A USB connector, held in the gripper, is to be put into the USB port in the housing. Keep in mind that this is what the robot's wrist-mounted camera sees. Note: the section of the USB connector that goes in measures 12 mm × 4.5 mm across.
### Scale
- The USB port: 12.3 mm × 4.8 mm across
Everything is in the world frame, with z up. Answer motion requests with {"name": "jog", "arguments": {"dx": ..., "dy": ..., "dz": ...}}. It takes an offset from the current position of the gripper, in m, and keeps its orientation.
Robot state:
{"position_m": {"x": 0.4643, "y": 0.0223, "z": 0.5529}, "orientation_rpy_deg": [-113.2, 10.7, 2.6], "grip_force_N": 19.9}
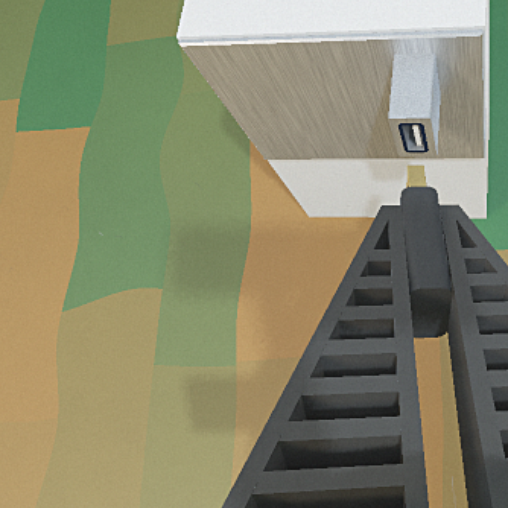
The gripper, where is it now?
{"x": 0.4643, "y": 0.0223, "z": 0.5529}
